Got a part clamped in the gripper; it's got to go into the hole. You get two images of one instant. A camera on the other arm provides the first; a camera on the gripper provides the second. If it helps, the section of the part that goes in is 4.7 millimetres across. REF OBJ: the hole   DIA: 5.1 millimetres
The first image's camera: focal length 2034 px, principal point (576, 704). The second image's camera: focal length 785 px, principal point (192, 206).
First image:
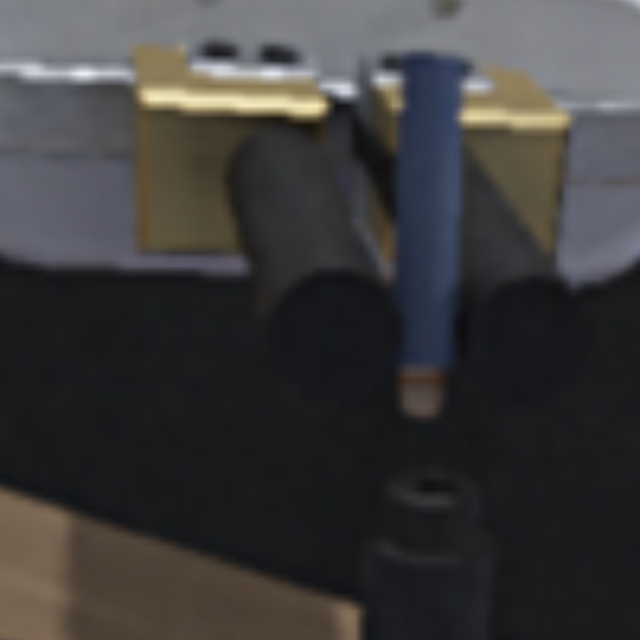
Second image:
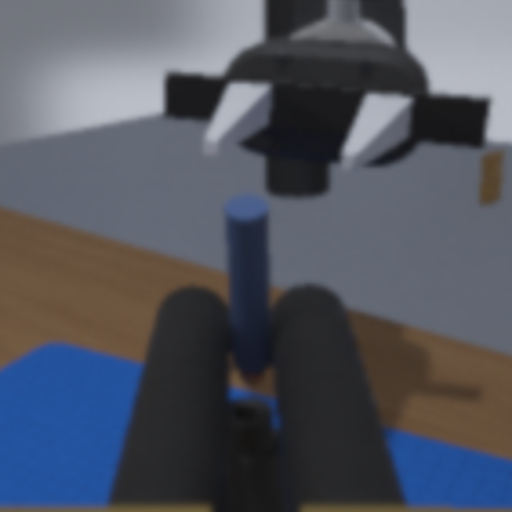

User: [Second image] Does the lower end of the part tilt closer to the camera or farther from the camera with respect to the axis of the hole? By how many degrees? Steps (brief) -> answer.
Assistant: If it were straight, the part would be seen about 61° from end-on
It's seen about 44° from end-on
Its upper end leans 61 - 44 = 17° closer to the camera, so its lower end points farther from the camera
Answer: Farther, 17°

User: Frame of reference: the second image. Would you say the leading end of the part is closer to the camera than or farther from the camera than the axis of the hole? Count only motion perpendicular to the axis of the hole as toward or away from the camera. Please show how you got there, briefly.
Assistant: The second image: lower end at (253, 381), hole at (245, 411)
The first image: lower end at (421, 414), hole at (433, 487)
Let g be the gap along the axis, d the offset away from the second image's camera, and s the offset to the right in the second image
s ≈ 1.5 mm
In the second image it looks 5.2 mm out along the axis: 0.86 g + 0.51 d = 5.2
In the first image it looks 7.8 mm out along the axis: 0.93 g - 0.36 d - 0.07 s = 7.8
Solving: g = 7.5 mm, d = -2.5 mm
Answer: Closer
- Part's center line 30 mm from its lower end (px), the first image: (430, 127)
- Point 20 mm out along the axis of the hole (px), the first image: (447, 309)
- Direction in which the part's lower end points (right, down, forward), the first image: [-0.04, 0.98, 0.17]
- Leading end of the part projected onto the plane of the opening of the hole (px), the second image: (254, 418)
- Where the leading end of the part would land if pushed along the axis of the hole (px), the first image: (416, 479)

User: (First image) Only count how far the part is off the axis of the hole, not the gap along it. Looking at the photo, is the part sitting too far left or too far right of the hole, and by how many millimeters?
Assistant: Too far left, 1.9 mm
